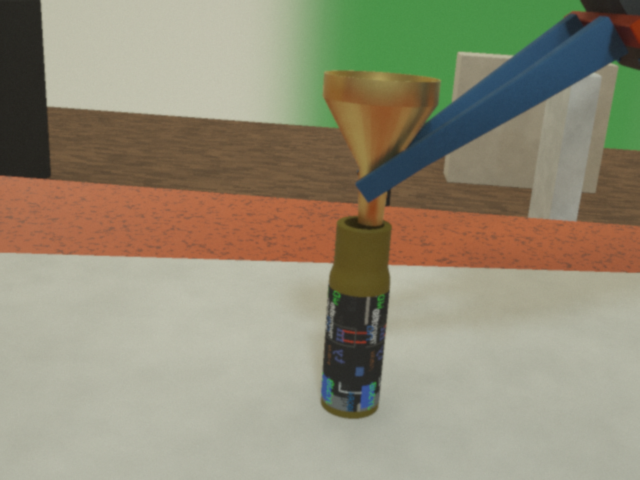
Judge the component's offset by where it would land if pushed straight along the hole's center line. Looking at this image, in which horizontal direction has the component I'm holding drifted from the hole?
To the right.
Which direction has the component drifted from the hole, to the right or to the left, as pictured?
It has drifted to the right.
